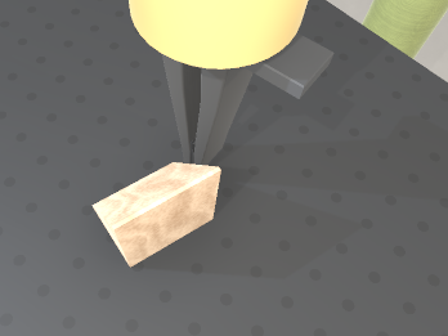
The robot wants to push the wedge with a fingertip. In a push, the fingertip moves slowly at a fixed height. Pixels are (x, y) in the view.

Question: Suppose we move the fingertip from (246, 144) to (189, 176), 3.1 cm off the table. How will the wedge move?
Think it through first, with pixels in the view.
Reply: In the view, it goes mostly left.
The center of mass is at (156, 207). Projected to the push's height, it's at (154, 194).
The push's line passes through the center of mass.
Pushing left, through the center of mass, slides it with almost no turn.
Answer: It slides along with almost no turn.
